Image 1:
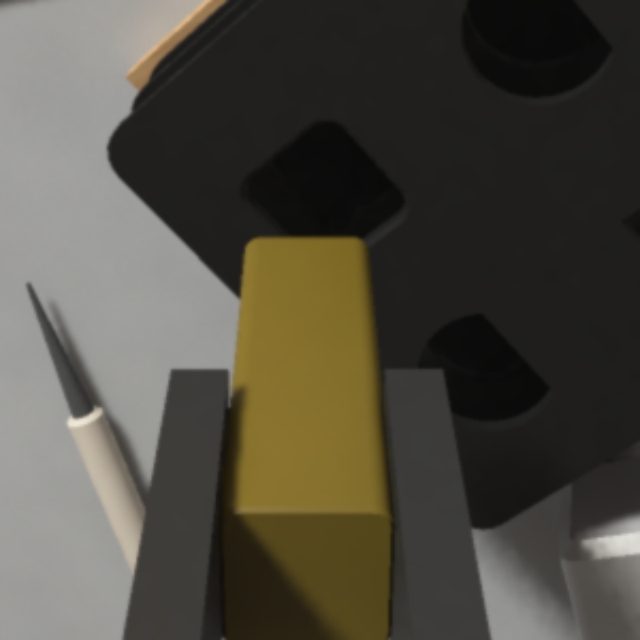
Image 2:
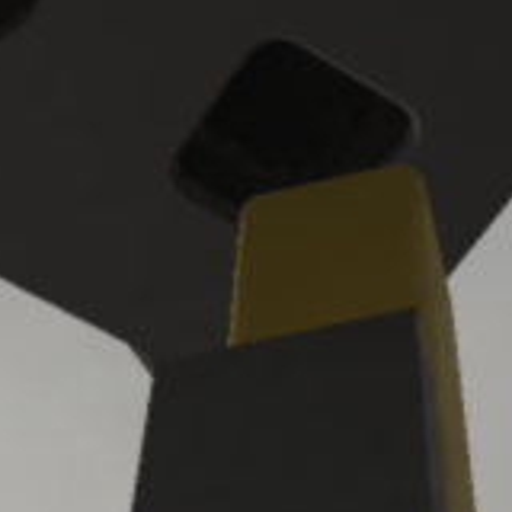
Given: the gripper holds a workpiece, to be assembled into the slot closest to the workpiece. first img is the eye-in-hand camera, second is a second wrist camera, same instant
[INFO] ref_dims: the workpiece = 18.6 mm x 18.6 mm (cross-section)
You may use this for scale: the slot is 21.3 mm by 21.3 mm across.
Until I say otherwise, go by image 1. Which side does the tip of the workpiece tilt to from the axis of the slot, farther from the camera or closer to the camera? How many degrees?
Farther, 5.7°
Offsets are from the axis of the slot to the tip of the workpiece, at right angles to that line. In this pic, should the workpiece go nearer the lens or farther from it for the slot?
Nearer
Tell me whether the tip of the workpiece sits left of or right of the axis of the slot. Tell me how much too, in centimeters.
Right, 0.1 cm
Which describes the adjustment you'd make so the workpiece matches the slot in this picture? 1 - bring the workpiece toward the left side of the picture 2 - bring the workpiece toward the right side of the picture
1
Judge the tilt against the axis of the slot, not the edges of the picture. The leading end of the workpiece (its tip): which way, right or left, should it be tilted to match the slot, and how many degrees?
Right, 6.2°
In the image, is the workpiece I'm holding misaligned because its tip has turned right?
No
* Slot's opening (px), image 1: [324, 199]
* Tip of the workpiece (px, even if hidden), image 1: [306, 293]
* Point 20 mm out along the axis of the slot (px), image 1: [309, 252]
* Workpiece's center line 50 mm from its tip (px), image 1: [306, 461]
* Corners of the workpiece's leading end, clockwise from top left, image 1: [247, 239], [365, 239], [363, 345], [250, 345]
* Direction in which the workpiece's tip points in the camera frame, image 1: [0.00, -0.46, 0.89]
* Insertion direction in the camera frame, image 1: [0.13, -0.52, 0.85]
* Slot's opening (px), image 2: [295, 151]
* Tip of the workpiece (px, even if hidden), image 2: [348, 261]
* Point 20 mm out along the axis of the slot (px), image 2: [311, 239]
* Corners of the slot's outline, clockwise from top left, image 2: [269, 30], [427, 124], [319, 265], [163, 178]
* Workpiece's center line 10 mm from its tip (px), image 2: [348, 303]
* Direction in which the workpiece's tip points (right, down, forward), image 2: [0.00, -0.46, 0.89]
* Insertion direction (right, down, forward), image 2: [-0.10, -0.55, 0.83]
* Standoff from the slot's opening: 2.7 cm
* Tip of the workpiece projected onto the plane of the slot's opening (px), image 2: [323, 140]
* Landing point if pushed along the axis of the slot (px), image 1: [327, 217]
